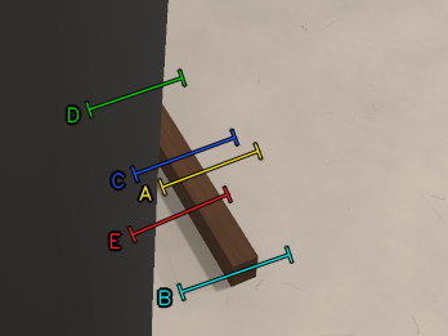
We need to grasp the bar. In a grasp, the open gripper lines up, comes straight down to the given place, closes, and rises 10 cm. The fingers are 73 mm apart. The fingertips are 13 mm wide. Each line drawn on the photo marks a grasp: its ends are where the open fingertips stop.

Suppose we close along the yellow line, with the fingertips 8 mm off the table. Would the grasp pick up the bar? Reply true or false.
true
